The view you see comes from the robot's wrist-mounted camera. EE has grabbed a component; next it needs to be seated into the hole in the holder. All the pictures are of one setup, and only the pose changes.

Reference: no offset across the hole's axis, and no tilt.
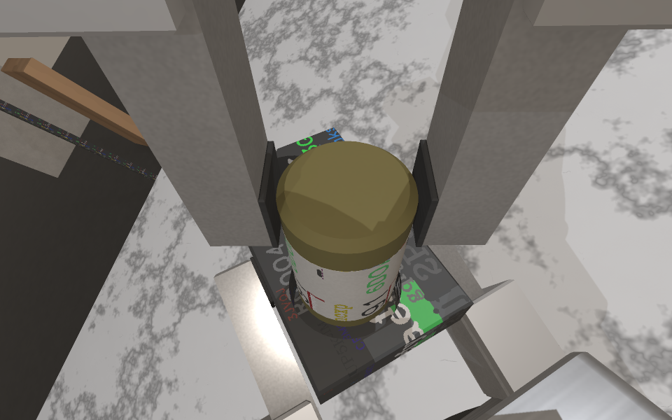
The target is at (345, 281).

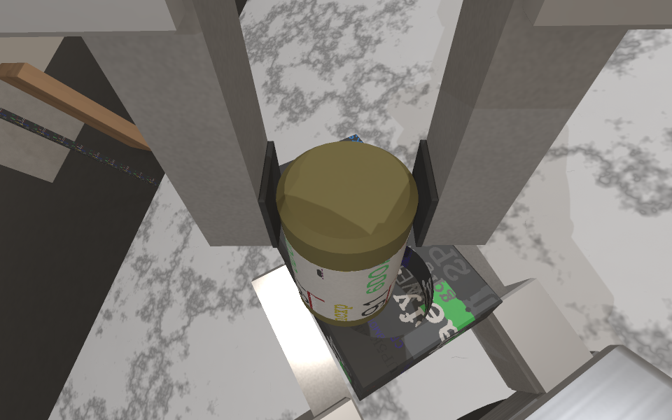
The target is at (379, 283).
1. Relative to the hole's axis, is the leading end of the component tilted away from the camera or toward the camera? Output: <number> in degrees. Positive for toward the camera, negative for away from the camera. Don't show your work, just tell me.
0
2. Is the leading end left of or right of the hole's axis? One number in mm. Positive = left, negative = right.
11.1
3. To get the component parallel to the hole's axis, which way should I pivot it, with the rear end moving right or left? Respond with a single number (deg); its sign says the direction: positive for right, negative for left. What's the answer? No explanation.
0
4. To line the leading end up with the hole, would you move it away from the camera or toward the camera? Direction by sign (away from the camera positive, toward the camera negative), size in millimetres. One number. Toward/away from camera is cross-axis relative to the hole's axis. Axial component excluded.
3.5
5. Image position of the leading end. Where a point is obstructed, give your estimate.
(345, 281)
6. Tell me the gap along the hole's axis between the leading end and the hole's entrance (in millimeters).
5.7 mm

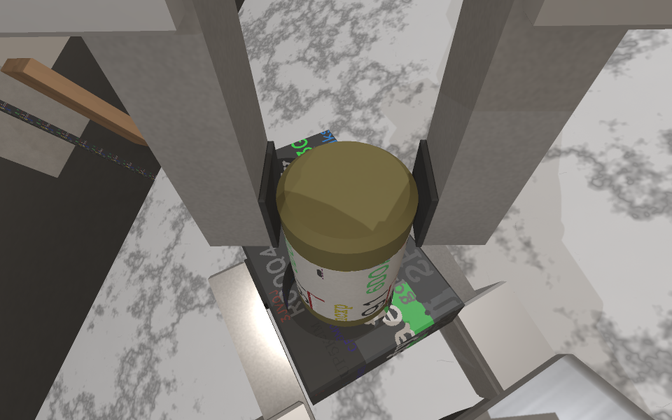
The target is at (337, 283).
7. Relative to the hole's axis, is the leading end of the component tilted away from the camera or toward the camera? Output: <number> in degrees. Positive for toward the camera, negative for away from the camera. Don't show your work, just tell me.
0
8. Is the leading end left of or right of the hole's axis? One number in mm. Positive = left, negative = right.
-2.3
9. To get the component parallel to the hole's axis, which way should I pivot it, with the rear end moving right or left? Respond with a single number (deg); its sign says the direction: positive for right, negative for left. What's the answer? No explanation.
0
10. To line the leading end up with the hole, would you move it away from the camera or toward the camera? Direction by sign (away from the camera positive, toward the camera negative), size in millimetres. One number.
-0.1
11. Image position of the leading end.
(345, 281)
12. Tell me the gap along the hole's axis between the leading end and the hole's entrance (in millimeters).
1.4 mm

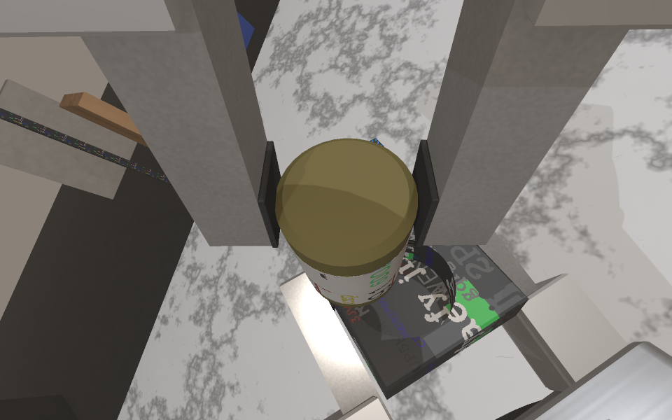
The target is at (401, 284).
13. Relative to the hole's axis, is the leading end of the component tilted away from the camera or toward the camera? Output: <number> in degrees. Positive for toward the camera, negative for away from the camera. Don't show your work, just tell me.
-10
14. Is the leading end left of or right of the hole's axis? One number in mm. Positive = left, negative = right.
15.1
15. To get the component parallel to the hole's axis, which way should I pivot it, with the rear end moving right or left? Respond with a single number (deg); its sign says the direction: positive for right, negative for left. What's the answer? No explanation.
-3
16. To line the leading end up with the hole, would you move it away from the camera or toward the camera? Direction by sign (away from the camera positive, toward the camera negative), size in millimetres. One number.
-4.5
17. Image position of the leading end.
(352, 261)
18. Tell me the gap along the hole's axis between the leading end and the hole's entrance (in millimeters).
10.9 mm

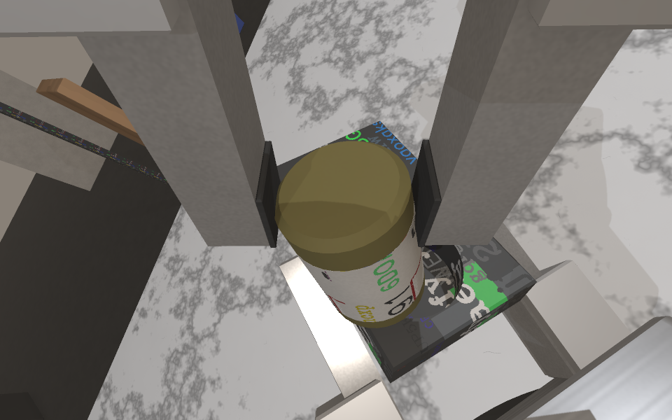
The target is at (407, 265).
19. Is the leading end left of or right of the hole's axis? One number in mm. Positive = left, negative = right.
9.2
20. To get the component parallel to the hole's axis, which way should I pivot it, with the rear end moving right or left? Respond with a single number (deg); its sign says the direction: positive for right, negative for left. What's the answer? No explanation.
10
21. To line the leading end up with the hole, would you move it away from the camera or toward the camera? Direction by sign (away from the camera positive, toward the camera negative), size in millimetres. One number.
8.9
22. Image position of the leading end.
(376, 282)
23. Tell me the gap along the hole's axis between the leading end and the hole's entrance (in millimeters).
3.1 mm

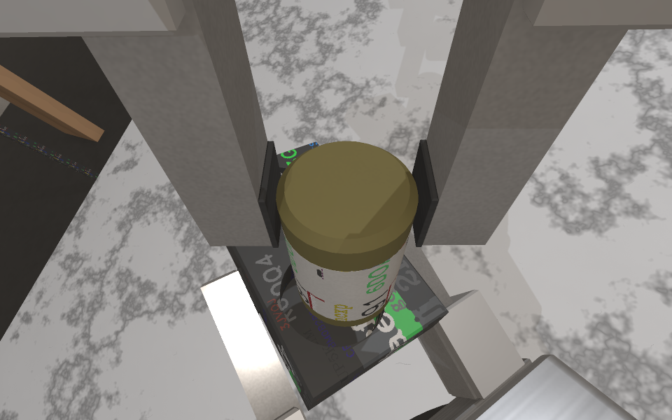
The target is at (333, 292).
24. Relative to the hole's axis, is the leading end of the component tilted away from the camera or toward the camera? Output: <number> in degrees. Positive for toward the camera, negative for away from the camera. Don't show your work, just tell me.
-3
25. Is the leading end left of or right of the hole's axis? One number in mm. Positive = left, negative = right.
-2.5
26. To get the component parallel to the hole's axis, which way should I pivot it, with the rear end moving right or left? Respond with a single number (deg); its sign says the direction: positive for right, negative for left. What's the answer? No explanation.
7
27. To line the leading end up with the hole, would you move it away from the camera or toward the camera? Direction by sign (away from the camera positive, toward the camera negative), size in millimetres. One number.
-1.0
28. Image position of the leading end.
(345, 281)
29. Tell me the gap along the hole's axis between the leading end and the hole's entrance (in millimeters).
8.4 mm

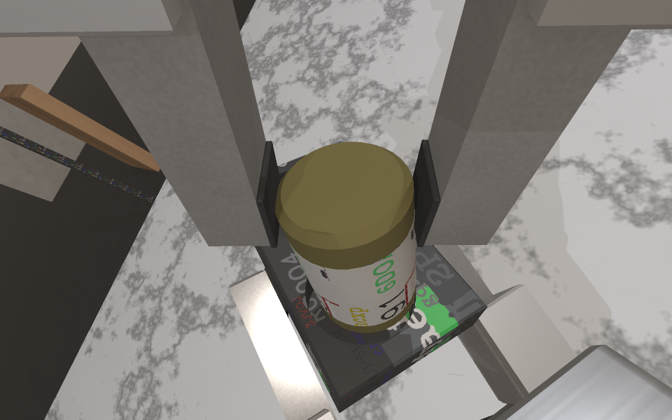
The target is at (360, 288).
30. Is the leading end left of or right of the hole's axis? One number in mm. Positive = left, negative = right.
-2.1
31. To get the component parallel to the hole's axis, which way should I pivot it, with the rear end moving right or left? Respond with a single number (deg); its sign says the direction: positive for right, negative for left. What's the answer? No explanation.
10
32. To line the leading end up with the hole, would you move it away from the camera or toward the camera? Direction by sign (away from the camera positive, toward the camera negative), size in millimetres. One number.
1.2
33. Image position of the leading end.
(367, 287)
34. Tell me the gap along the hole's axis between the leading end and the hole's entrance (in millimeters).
3.6 mm
